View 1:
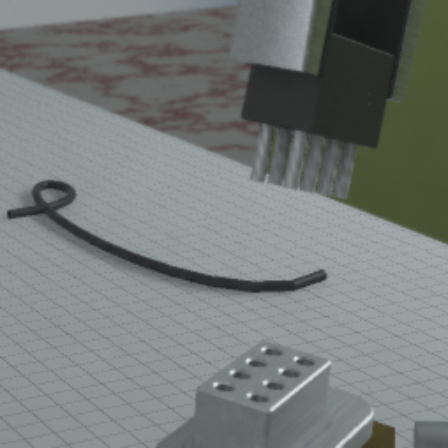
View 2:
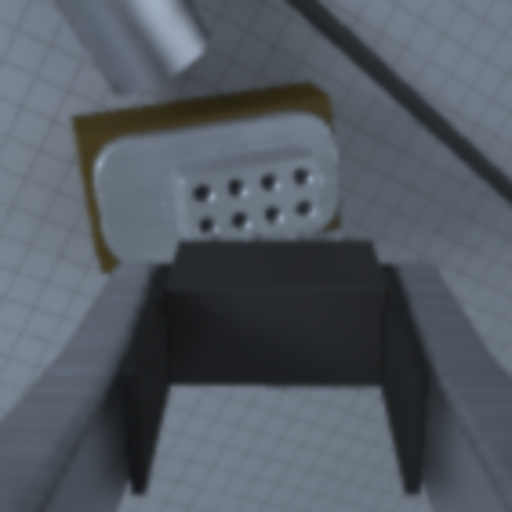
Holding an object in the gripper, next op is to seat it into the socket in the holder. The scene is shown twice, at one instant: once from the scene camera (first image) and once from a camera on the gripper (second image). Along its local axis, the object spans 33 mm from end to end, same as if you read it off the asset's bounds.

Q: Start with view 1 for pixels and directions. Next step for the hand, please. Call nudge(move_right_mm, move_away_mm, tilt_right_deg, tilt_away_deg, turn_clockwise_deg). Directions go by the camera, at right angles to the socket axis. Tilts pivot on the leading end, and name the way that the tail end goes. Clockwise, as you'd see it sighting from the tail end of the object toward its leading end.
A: nudge(-3.1, -6.6, -6, -16, -6)
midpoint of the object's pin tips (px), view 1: (299, 189)
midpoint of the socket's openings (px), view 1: (265, 373)
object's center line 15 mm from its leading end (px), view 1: (312, 122)
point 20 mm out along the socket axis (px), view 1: (274, 287)
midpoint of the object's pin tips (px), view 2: (275, 259)
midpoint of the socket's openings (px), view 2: (255, 202)
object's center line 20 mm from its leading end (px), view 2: (275, 302)
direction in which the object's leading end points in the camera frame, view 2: [0.00, -0.36, 0.93]
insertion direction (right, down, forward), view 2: [-0.29, -0.30, 0.91]
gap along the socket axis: 40.4 mm
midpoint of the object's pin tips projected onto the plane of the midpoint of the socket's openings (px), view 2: (224, 206)
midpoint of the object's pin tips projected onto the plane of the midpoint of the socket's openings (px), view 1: (280, 363)
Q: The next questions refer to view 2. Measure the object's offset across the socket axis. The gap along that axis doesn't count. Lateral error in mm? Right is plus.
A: -7.3 mm
